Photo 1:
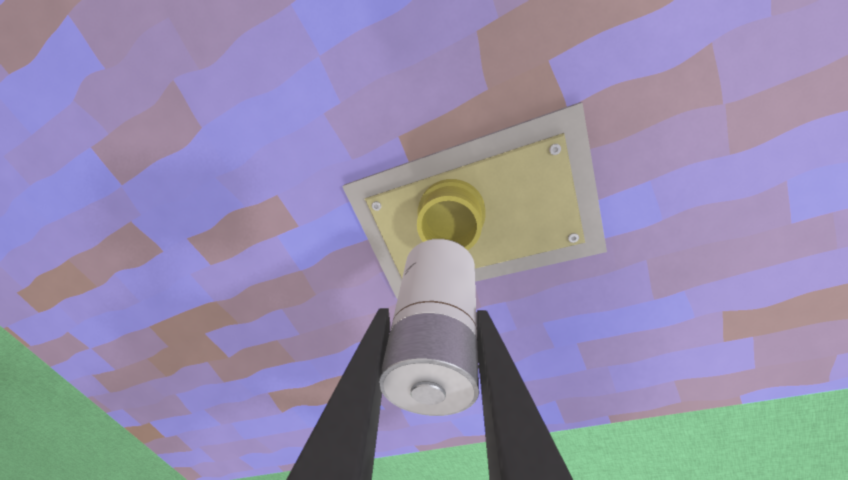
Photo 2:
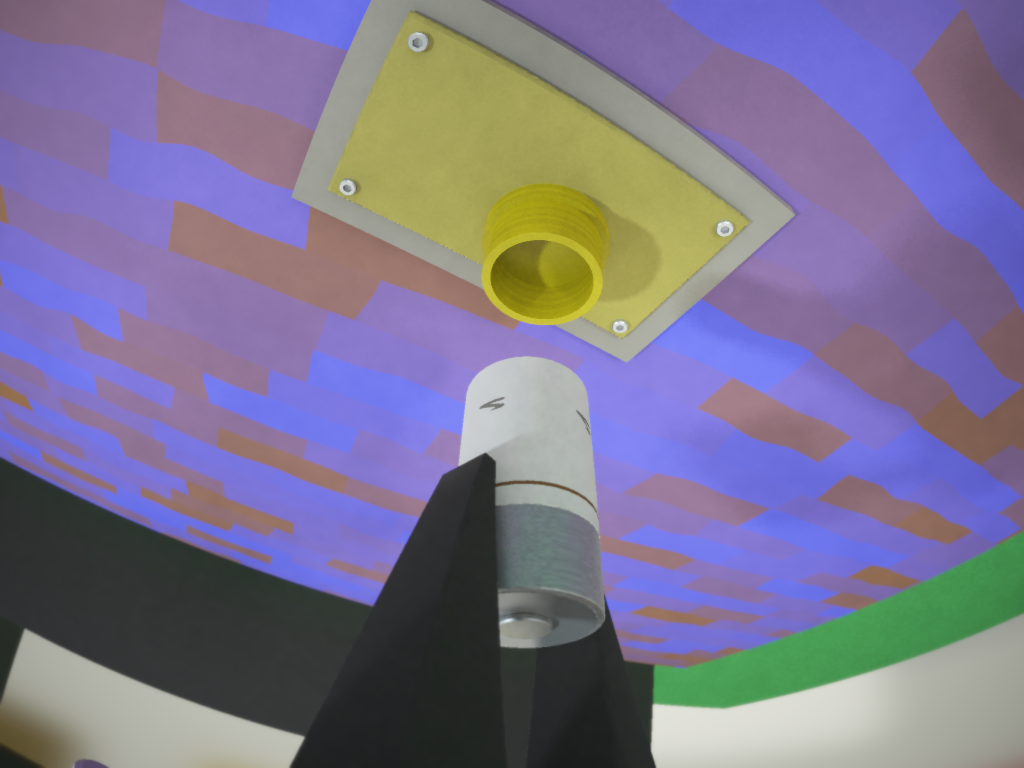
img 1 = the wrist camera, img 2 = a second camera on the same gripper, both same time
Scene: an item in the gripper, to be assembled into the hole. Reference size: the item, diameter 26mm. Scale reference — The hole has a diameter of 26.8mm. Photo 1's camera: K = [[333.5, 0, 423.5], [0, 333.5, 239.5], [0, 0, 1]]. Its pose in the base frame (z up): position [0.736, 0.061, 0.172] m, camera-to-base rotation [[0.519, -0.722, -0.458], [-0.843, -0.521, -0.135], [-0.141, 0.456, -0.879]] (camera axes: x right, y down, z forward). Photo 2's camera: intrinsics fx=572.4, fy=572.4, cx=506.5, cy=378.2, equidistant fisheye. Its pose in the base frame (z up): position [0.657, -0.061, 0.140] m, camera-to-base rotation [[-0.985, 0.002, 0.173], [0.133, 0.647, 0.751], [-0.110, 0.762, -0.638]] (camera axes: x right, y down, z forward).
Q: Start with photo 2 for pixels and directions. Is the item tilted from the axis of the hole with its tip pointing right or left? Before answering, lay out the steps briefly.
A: Tip at (526, 401)
50 mm back along its center line: (524, 622)
If it were straight, that would be at (499, 632)
The difference has a component of 22.5 px right
At about 6.07 px/mm, that's 22.5 / 6.07 = 3.7 mm
Its rear end leans asin(3.7 / 50) = 4° that way, so its tip points left
So: left
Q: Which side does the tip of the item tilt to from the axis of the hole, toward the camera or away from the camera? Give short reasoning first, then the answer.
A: If it were straight, the item would be seen about 52° from end-on
It's seen about 45° from end-on
Its rear end leans 52 - 45 = 7° toward the camera, so its tip points away from the camera
So: away
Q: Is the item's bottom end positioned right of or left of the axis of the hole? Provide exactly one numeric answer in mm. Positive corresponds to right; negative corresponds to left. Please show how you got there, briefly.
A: Tip at (526, 401), hole at (541, 281)
Gap along the axis ≈ 38.2 mm
Pushed straight in, it lands at (539, 284)
Its miss has a component of 1.8 px left
Scale that way ≈ 3.87 px/mm
Offset = 1.8 / 3.87 = 0.5 mm
So: -0.5
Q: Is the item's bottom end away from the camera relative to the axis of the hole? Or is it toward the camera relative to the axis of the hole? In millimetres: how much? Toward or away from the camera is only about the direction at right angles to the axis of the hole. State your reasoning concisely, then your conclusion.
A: Photo 2: tip at (526, 401), hole at (541, 281)
Photo 1: tip at (440, 266), hole at (448, 226)
Let g be the gap along the axis, d the offset away from photo 2's camera, and s the offset to the right in photo 2
s ≈ -0.5 mm
In photo 2 it looks 25.5 mm out along the axis: 0.65 g + 0.76 d = 25.5
In photo 1 it looks 15.4 mm out along the axis: 0.43 g - 0.51 d + 0.75 s = 15.4
Solving: g = 38.0 mm, d = 1.1 mm
So: 1.1 mm away
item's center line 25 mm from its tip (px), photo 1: (435, 316)
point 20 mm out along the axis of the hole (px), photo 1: (445, 246)
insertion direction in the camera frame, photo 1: [0.14, -0.46, 0.88]
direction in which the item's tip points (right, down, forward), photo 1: [0.10, -0.58, 0.81]
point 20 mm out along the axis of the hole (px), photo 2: (535, 337)
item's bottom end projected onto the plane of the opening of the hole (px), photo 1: (447, 224)
